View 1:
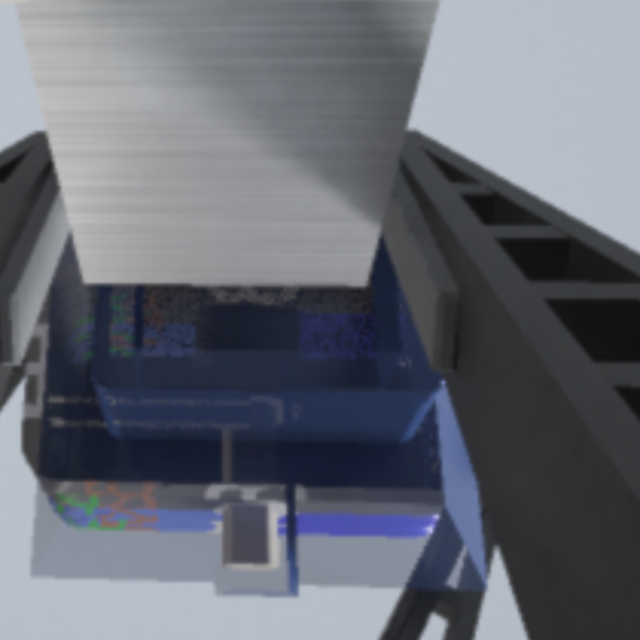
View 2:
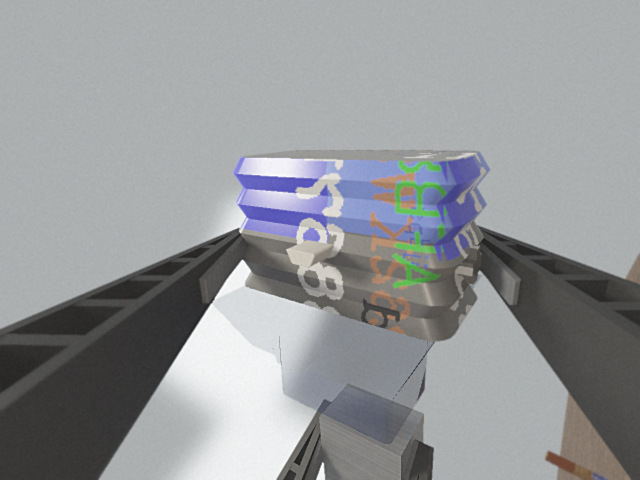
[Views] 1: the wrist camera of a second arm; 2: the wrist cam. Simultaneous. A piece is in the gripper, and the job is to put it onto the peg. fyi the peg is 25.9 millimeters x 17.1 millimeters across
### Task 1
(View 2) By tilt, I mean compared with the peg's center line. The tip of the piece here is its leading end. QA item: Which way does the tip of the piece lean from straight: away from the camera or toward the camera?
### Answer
The tip leans 2° toward the camera.
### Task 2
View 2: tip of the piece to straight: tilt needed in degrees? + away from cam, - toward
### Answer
+2°
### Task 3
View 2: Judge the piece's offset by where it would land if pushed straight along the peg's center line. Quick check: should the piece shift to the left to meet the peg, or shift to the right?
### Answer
It should shift to the right.
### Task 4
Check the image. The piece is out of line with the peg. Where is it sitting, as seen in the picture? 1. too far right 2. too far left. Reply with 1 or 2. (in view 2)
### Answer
2
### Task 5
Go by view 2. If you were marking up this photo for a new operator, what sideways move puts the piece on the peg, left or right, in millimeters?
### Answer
Right, 4.9 mm
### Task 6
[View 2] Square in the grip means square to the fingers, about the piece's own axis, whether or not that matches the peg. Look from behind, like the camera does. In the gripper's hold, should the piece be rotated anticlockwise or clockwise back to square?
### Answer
It should be rotated anticlockwise by 30 degrees.
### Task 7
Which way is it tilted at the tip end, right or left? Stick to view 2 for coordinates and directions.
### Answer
left
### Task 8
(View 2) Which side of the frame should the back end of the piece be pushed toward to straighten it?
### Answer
Left
